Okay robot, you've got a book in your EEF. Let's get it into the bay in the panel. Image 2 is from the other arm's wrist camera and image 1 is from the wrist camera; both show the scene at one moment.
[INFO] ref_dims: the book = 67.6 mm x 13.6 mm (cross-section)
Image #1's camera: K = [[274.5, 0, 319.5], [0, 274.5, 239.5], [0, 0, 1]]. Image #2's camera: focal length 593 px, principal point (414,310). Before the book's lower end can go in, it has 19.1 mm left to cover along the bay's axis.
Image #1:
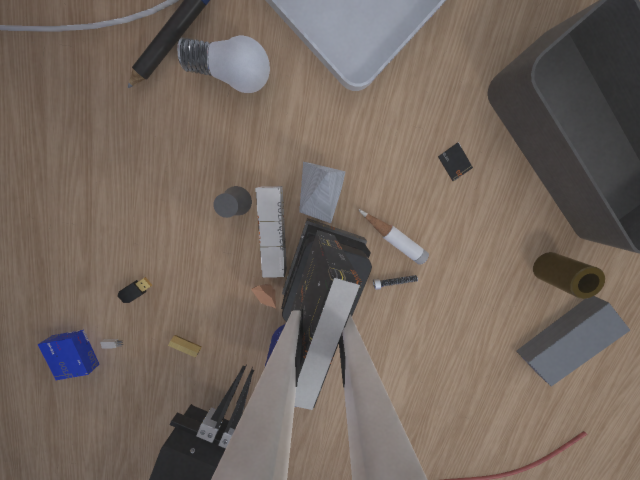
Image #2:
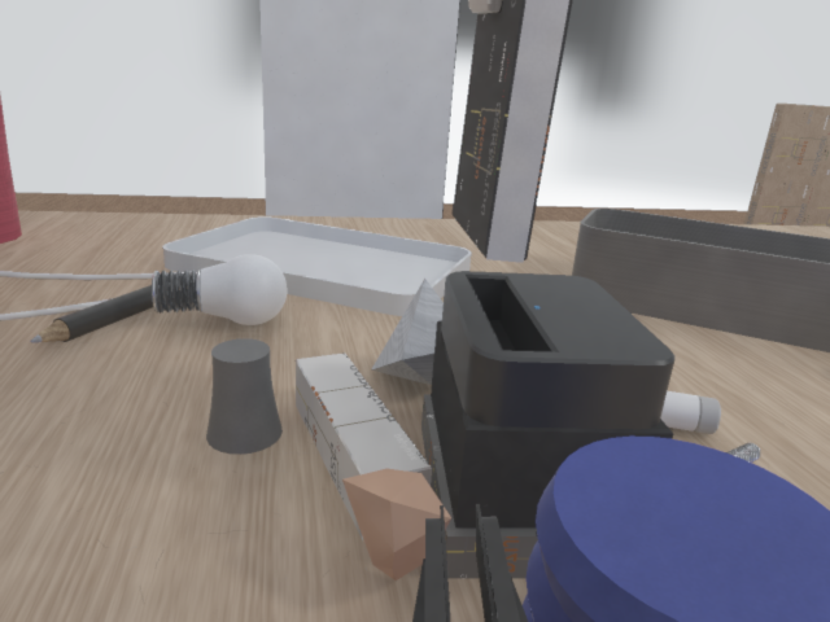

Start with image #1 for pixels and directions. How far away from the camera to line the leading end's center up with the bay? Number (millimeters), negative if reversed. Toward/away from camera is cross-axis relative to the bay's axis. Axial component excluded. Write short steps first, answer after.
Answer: Image #1: leading end at (312,272), bay at (311,287)
Image #2: leading end at (483,236), bay at (504,306)
Let g be the gap along the axis, d the offset away from image #1's camera, and s the offset to the right in image #1
s ≈ 0.8 mm
In image #1 it looks -11.4 mm out along the axis: 0.41 g + 0.91 d = -11.4
In image #2 it looks 24.1 mm out along the axis: 0.94 g - 0.29 d + 0.18 s = 24.1
Solving: g = 19.0 mm, d = -21.1 mm
=> +21.1
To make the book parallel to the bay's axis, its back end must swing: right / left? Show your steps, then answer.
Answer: Leading end at (312,272)
50 mm back along its center line: (316,301)
If it were straight, that would be at (311,302)
The difference has a component of 4.4 px right
At about 1.64 px/mm, that's 4.4 / 1.64 = 2.7 mm
Its back end leans asin(2.7 / 50) = 3° that way, so its leading end points left
=> left
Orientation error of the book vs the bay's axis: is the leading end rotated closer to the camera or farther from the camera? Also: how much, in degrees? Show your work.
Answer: If it were straight, the book would be seen about 21° from end-on
It's seen about 21° from end-on
Its back end leans 21 - 21 = 0°
=> 0°
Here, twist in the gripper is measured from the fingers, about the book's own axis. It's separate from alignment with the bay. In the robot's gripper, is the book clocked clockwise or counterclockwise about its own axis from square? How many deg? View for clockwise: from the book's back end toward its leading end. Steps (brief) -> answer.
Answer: Across its leading end, its midline runs from (305,270) to (319,274)
Square in the fingers, that would run from (304,272) to (319,272)
So it's rolled about 18° clockwise
=> clockwise, 18°
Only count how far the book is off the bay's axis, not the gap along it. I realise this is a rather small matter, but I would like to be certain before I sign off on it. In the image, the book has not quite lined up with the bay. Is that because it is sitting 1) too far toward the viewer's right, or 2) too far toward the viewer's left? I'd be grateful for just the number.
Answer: 1
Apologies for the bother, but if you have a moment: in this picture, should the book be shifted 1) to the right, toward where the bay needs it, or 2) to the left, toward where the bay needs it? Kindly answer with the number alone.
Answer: 2
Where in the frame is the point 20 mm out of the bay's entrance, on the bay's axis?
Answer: (310,297)
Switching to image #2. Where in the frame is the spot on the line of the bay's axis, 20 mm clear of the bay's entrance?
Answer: (511,250)
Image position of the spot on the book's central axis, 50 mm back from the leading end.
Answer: (505,89)
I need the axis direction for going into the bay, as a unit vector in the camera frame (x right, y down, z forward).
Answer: [-0.06, 0.93, 0.36]
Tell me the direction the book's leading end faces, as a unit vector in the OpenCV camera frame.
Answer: [-0.11, 0.94, 0.33]
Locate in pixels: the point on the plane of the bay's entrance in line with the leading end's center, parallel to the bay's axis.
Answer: (478,286)
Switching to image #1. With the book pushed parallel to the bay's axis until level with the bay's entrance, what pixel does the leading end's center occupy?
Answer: (312,264)
